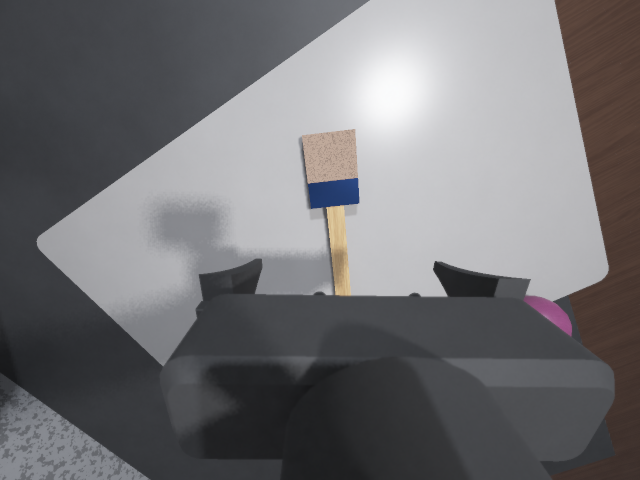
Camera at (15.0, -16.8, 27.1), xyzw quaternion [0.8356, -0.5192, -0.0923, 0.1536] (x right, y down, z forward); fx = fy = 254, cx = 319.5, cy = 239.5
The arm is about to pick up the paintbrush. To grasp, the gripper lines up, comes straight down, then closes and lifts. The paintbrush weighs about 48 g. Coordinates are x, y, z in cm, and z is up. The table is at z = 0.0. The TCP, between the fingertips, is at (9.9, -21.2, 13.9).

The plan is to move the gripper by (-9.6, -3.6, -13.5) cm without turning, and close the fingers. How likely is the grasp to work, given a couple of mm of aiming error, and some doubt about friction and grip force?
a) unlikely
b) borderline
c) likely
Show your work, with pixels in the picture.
Open fingertips: (283, 290) and (365, 291)
Their height above the table: 0.4 cm
Way in: clear.
The fingers overlap it by 0.8 cm from their tips.
Width at the pads: 1.7 cm
Once gripped, the pads press on it head-on.
Weight: about 48 g
Center of mass: (335, 208), 10.5 cm horizontally from the middle of where it's gripped
The pads can hold that.
Answer: c
